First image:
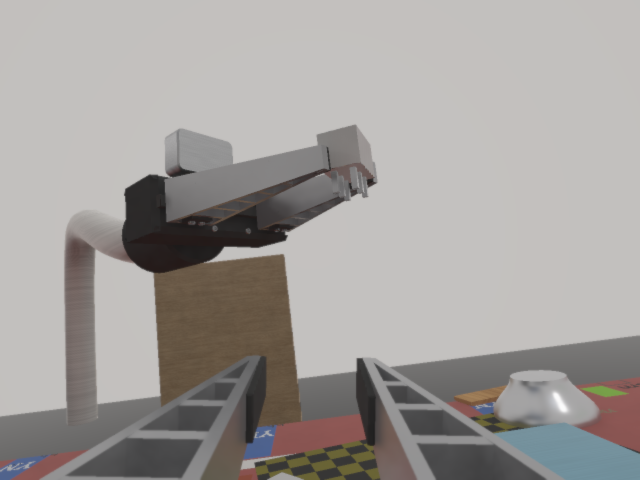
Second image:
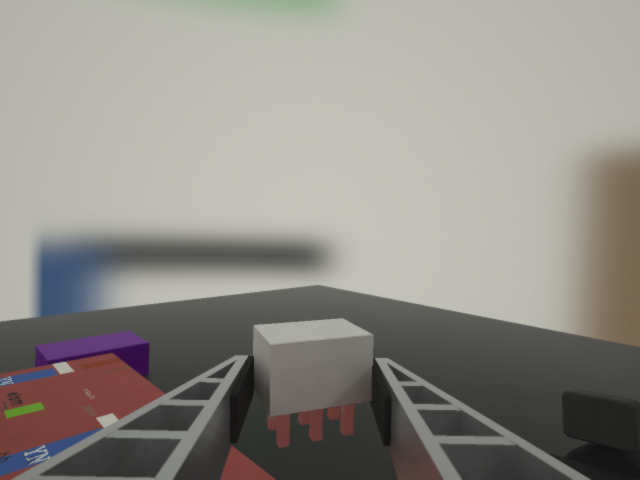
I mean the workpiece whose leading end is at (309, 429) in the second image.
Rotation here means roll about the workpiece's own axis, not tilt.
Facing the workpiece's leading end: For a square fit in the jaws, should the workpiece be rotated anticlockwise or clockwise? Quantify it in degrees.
anticlockwise, 21 degrees
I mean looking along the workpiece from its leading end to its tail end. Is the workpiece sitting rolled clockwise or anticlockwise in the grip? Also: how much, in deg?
clockwise, 21 degrees
